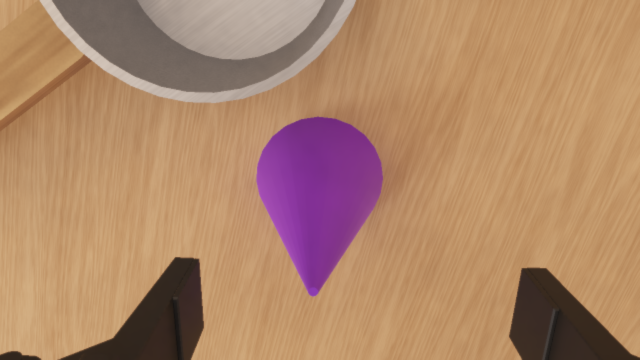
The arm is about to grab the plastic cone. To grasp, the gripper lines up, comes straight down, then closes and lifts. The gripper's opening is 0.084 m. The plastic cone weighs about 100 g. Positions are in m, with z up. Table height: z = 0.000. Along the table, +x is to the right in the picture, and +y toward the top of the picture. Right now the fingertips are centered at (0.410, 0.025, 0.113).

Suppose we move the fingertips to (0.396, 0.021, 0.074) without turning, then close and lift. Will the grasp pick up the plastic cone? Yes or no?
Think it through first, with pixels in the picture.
Open fingertips: (191, 242) and (429, 249)
Their height above the table: 0.074 m
Way in: clear.
The fingers overlap it by 0.028 m from their tips.
Width at the pads: 0.018 m
Once gripped, the pads press on it about 15° from head-on.
Weight: about 100 g
Center of mass: (318, 198), 0.000 m horizontally from the middle of where it's gripped
The pads can hold that.
Answer: Yes

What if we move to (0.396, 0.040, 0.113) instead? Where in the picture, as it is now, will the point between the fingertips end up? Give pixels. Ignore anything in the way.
(306, 248)
